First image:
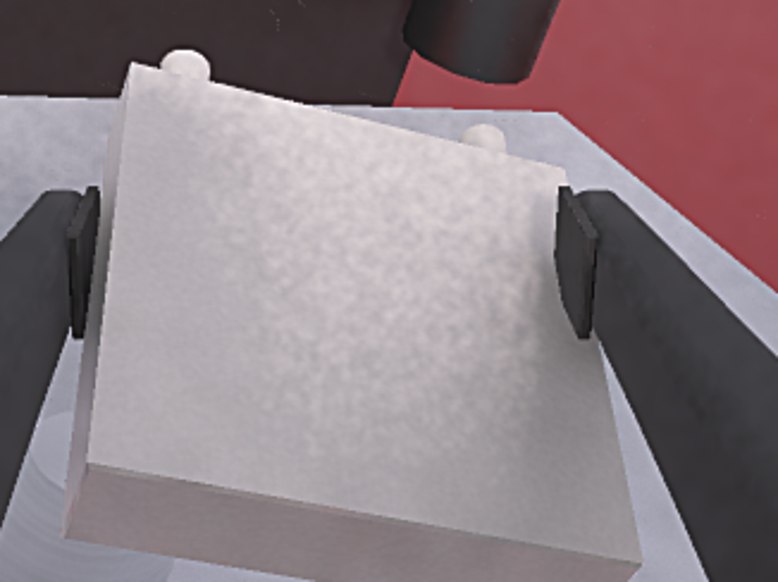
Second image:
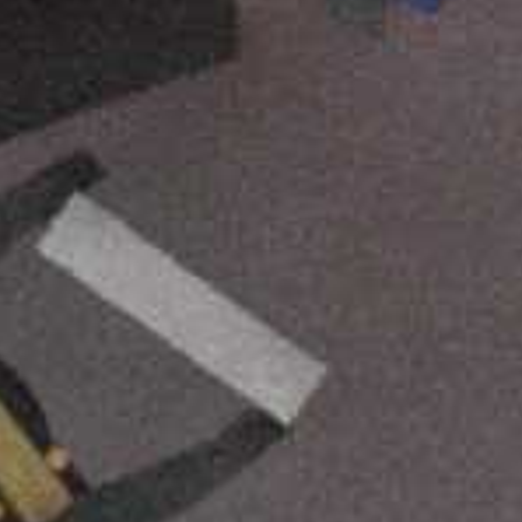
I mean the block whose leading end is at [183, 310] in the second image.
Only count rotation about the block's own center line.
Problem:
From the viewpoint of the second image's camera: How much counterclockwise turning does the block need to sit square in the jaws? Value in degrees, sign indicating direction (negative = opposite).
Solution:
-18
